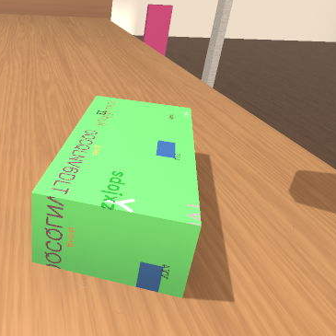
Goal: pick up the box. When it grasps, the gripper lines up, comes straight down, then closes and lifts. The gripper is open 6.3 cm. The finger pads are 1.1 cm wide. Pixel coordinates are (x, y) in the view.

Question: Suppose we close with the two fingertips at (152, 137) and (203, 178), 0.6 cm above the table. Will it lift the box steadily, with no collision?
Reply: No.
